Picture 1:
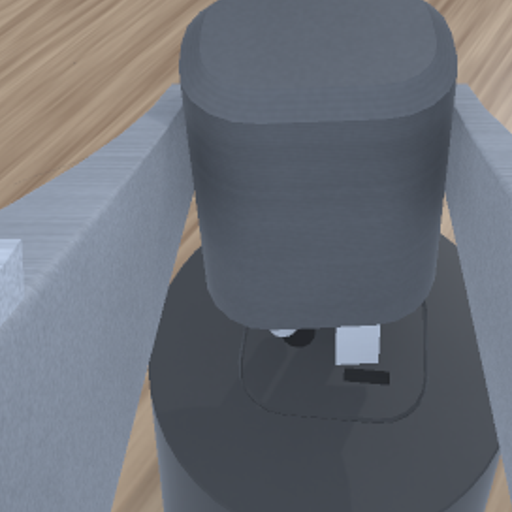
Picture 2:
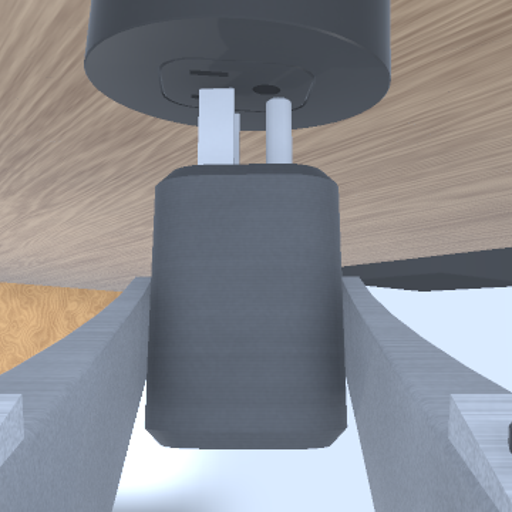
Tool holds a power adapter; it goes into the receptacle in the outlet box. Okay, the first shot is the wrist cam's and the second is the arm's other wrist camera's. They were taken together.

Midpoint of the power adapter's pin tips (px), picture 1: [321, 322]
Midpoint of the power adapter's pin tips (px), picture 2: [247, 101]
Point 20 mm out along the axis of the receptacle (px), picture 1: [342, 253]
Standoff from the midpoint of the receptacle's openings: 2.5 mm
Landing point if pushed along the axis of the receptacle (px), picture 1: [320, 332]
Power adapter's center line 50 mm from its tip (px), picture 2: [246, 378]
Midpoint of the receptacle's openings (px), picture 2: [235, 87]
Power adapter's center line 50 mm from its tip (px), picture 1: [318, 94]
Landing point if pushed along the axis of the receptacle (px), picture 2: [248, 89]

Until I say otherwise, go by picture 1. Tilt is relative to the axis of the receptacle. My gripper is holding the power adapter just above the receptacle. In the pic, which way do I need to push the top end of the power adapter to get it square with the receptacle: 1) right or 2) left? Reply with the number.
1

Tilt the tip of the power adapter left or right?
Left

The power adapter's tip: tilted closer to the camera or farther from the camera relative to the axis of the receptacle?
Farther

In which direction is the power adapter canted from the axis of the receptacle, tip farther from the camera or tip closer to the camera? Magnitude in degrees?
Farther, 2°

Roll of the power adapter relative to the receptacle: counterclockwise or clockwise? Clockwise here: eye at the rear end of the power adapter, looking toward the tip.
Counterclockwise

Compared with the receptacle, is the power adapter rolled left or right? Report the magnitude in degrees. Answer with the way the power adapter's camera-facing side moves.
Right, 7°
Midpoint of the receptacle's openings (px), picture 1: [335, 334]
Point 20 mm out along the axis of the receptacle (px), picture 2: [229, 190]
